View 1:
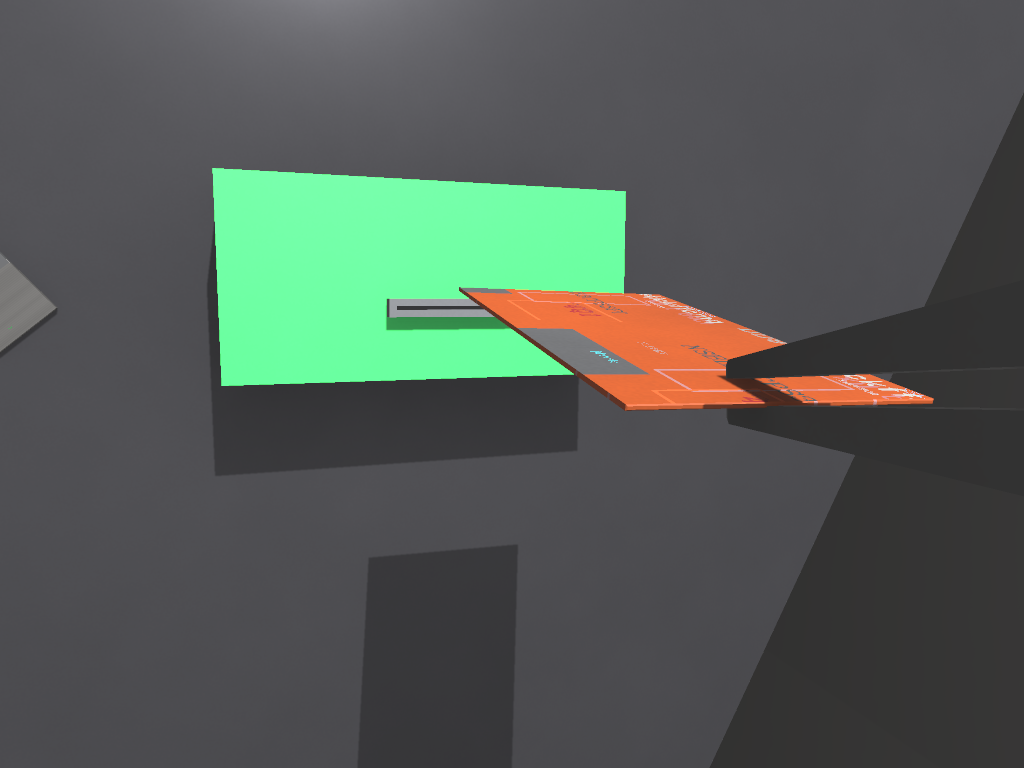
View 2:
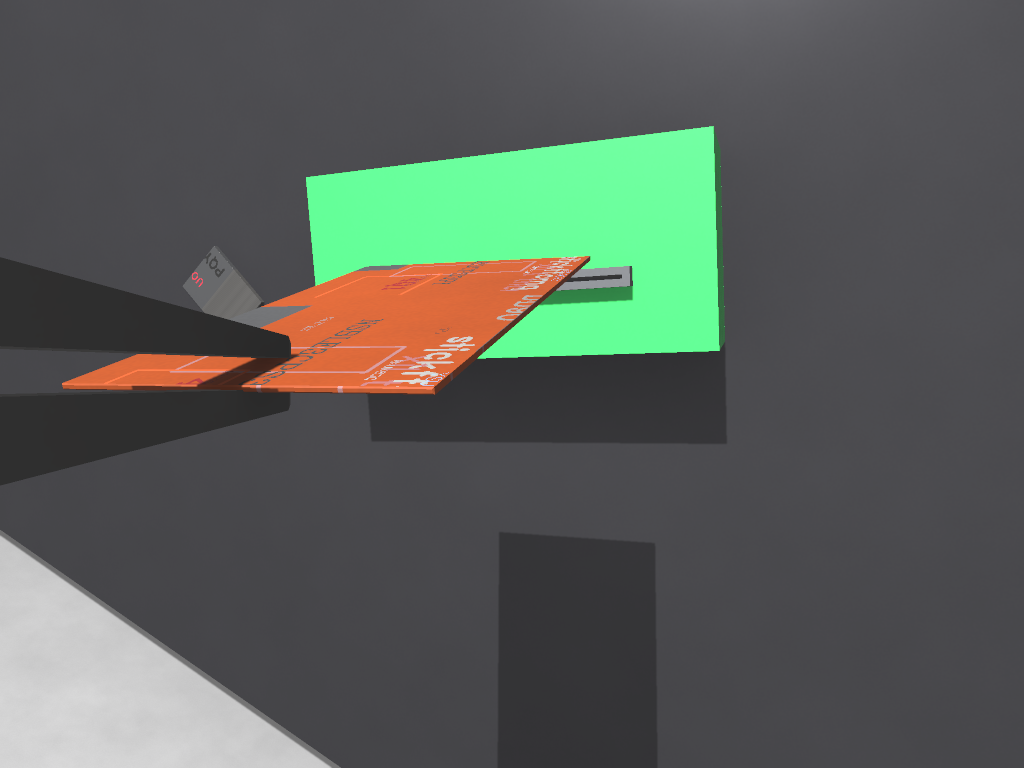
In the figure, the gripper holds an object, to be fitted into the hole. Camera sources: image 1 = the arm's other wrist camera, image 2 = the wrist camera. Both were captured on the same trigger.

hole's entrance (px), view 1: (480, 307)
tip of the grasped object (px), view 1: (563, 292)
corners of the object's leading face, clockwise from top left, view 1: (464, 287), (654, 294), (654, 297), (464, 290)
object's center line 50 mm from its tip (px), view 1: (666, 342)
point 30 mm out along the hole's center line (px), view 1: (511, 308)
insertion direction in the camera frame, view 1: [-0.33, -0.10, 0.94]
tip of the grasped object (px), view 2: (473, 263)
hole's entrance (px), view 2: (532, 282)
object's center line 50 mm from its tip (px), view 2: (369, 317)
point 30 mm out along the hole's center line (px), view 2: (499, 282)
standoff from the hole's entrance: 58.6 mm
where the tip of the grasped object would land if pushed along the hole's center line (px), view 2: (544, 267)
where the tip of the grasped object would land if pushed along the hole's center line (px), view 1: (492, 294)
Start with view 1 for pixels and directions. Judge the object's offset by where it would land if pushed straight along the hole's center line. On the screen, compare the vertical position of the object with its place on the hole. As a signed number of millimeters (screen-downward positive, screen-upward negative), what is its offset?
-4.1 mm
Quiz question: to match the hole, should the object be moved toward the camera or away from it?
Toward it
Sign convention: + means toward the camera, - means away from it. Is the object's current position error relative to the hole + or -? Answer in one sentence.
The error is -.
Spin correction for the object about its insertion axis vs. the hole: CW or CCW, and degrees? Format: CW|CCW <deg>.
CCW 2
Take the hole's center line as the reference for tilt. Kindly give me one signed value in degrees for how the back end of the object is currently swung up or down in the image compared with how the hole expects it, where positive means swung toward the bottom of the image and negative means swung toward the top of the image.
+11°
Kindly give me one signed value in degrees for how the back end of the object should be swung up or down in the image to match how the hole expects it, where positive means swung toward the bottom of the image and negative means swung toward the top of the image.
-11°
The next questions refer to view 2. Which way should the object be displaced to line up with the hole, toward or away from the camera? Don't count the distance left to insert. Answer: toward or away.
away
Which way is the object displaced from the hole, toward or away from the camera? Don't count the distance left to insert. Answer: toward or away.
toward
